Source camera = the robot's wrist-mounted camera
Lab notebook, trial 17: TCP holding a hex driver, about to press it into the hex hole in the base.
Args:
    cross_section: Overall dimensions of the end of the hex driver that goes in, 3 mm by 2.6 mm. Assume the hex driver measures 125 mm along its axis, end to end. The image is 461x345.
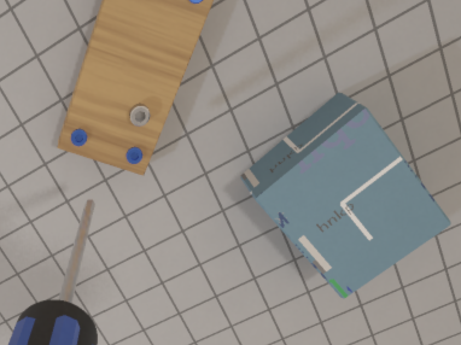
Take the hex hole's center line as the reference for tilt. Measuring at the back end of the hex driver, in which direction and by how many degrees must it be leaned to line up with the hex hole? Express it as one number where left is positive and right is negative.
-5°
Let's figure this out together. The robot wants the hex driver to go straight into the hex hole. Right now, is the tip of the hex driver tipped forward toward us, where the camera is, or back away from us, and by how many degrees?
Back away from us, 3 degrees.
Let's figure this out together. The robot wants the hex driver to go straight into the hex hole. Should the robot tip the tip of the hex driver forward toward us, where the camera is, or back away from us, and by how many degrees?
Forward toward us, 3 degrees.
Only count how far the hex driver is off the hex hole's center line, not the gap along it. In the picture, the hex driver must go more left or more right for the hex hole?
More right
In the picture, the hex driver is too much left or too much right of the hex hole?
Too much left
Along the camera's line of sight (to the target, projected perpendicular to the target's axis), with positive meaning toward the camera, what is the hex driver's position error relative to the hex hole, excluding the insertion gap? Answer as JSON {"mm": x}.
{"mm": -16.9}
